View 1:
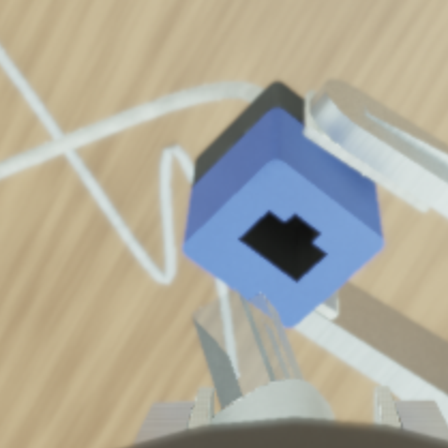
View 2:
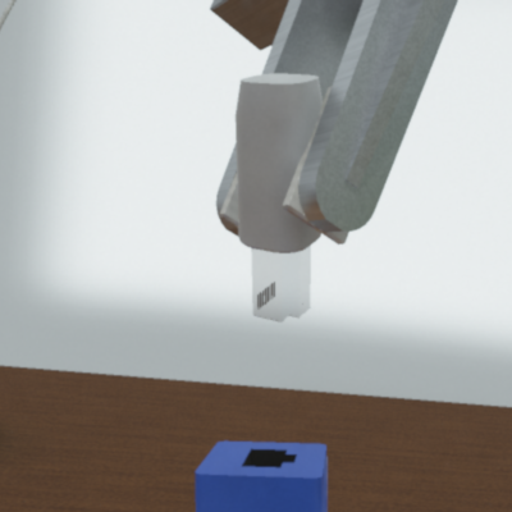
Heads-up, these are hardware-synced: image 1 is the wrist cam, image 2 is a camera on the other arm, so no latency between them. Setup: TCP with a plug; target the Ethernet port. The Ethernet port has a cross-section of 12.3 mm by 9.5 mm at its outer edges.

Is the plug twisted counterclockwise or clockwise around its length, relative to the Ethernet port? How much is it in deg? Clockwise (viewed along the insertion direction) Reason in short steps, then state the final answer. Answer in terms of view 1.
Across its tip, its midline runs from [202, 337] to [261, 304]
Matched to the Ethernet port, that would run from [210, 342] to [254, 299]
So it's rolled about 22° clockwise
Answer: clockwise, 22°
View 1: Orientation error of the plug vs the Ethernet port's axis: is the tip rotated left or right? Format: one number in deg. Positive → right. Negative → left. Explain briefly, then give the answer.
Tip at [232, 321]
10 mm back along its center line: [254, 385]
If it were straight, that would be at [228, 375]
The difference has a component of 26.3 px right
At about 8.23 px/mm, that's 26.3 / 8.23 = 3.2 mm
Its rear end leans asin(3.2 / 10) = 19° that way, so its tip points left
Answer: -19
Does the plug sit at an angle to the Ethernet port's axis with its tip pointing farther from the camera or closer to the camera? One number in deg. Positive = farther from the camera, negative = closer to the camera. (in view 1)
-13
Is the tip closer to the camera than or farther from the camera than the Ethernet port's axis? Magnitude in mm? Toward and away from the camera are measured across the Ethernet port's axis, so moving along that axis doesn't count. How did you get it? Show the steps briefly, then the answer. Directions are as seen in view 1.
View 1: tip at [232, 321], Ethernet port at [283, 246]
View 2: tip at [280, 308], Ethernet port at [265, 457]
Let g be the gap along the axis, d the offset away from view 1's camera, and s the offset to the right in view 1
s ≈ -6.8 mm
In view 1 it looks 9.4 mm out along the axis: 0.58 g + 0.81 d + 0.03 s = 9.4
In view 2 it looks 30.0 mm out along the axis: 0.96 g - 0.14 d - 0.23 s = 30.0
Solving: g = 28.4 mm, d = -8.5 mm
Answer: closer, 8.5 mm
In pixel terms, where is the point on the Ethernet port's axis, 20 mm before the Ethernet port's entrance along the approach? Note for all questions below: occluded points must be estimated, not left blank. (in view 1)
[282, 332]
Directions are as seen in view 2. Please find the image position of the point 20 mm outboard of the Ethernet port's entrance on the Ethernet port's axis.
[264, 354]
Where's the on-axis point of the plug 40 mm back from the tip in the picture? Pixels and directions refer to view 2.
[279, 108]
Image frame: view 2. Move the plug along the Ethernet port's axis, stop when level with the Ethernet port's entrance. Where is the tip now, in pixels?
[281, 444]
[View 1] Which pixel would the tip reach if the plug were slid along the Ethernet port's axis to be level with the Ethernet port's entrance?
[240, 199]
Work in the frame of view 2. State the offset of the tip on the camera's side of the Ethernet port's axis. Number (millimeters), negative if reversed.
-10.2
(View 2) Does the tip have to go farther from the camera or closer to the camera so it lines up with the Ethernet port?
closer
